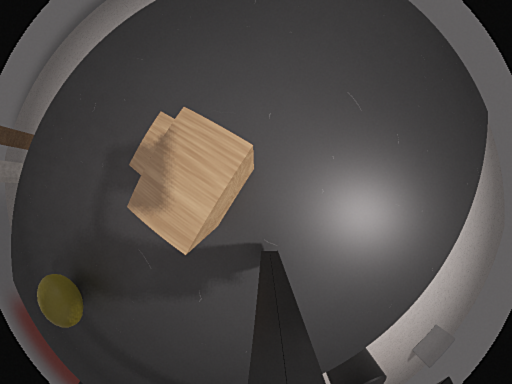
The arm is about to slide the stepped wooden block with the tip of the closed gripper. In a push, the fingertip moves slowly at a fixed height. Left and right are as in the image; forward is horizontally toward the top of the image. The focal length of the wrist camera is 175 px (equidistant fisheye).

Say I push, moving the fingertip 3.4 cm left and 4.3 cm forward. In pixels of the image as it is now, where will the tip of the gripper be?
[217, 195]

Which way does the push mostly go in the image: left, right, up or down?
up

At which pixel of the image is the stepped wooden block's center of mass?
[193, 174]

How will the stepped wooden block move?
It slides along with almost no turn.

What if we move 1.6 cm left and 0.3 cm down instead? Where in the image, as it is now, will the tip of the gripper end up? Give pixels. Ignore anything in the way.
[245, 257]

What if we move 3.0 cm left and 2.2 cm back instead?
[227, 286]

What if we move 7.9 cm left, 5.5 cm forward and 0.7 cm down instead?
[163, 180]
